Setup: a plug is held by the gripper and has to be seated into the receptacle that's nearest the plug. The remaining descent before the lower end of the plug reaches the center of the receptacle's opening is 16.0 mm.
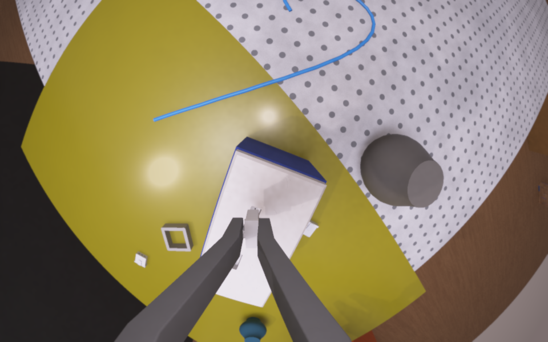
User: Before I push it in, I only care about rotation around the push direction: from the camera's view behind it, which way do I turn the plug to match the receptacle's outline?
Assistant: Clockwise
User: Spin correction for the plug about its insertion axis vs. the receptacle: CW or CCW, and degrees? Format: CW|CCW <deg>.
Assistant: CW 21
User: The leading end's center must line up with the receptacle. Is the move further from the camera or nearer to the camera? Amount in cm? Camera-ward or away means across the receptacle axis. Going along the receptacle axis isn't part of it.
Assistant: Further, 0.56 cm
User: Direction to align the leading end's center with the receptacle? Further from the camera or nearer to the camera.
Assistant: Further
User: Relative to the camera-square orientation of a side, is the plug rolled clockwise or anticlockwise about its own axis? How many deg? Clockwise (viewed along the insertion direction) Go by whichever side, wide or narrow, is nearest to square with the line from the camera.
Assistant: Anticlockwise, 9 degrees
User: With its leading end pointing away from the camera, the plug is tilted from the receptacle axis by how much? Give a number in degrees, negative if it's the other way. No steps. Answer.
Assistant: 0
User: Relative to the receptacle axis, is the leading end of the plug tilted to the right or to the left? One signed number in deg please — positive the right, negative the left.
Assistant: 0
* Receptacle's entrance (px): [252, 217]
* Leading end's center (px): [253, 221]
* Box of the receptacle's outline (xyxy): [243, 205, 261, 229]
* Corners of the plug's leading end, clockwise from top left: [247, 209], [258, 209], [259, 232], [248, 232]
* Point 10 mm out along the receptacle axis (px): [251, 224]
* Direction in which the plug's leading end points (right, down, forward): [-0.02, -0.24, 0.97]
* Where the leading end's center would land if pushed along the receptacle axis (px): [255, 210]
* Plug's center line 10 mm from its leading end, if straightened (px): [252, 229]
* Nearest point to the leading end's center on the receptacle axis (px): [250, 229]
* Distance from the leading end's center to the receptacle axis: 0.56 cm
